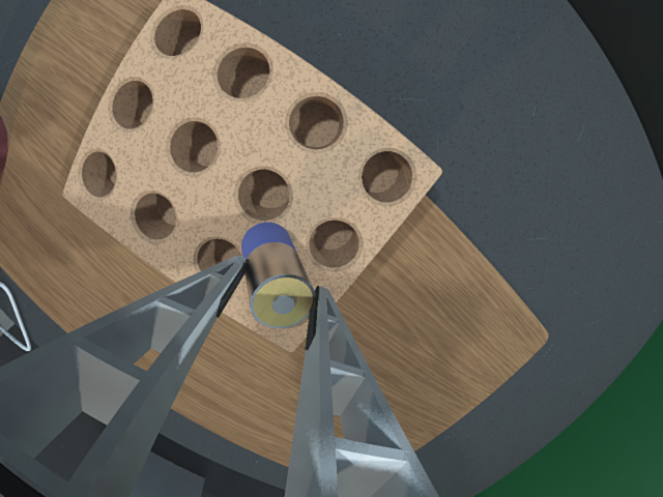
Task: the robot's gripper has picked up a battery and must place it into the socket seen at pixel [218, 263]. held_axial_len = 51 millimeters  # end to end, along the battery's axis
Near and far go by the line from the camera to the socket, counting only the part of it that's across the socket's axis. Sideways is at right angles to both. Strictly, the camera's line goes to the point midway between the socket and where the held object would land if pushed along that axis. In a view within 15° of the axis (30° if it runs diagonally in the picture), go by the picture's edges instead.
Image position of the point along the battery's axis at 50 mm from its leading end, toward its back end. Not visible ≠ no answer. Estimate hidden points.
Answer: (283, 303)
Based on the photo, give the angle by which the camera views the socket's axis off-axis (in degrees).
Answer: 28°
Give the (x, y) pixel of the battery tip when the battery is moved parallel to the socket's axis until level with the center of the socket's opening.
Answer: (269, 237)
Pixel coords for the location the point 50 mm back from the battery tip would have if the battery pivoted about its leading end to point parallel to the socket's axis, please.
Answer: (249, 289)
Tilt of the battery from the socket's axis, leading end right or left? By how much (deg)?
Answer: Left, 17°
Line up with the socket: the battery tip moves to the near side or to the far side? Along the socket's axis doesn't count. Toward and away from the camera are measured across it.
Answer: Far side
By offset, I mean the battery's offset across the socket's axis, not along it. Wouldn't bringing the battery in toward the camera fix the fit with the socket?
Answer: No
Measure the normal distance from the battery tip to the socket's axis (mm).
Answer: 34 mm
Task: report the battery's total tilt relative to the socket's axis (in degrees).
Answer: 17°
